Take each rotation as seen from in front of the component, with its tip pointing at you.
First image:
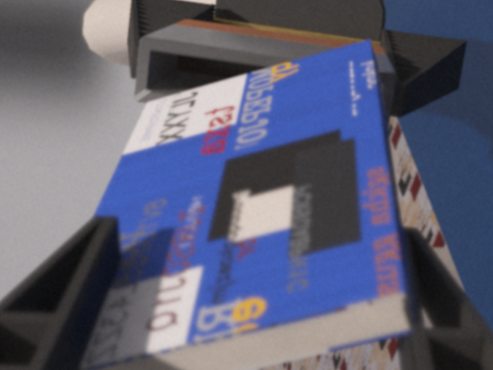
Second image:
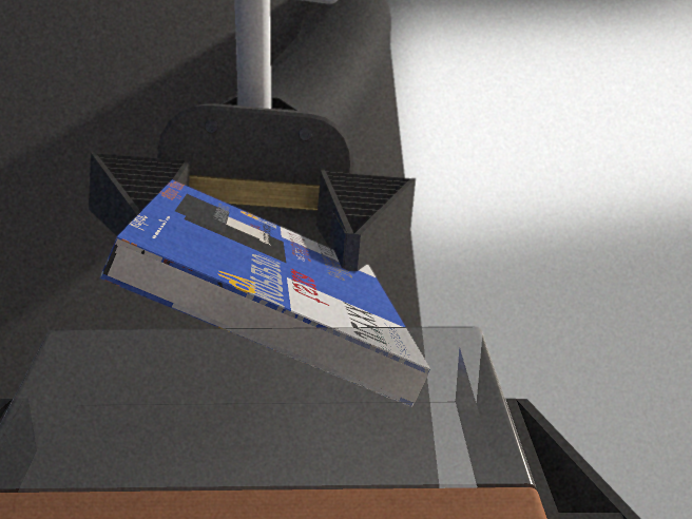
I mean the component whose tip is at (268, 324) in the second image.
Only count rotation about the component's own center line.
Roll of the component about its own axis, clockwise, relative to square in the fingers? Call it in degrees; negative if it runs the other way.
19
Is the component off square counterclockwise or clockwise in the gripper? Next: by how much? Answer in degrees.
Clockwise, 19 degrees
